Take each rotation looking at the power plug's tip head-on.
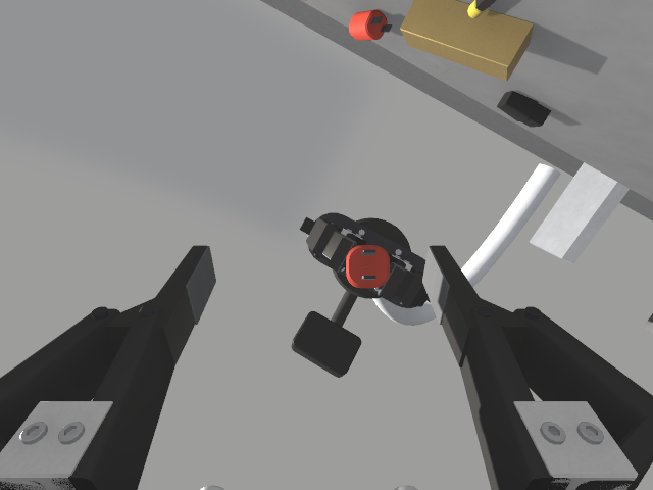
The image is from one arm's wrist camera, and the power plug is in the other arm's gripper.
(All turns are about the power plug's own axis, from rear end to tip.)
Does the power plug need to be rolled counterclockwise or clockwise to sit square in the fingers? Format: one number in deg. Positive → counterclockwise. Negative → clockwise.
-29

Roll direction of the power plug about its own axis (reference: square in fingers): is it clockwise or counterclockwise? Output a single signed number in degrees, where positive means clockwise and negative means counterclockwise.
-29
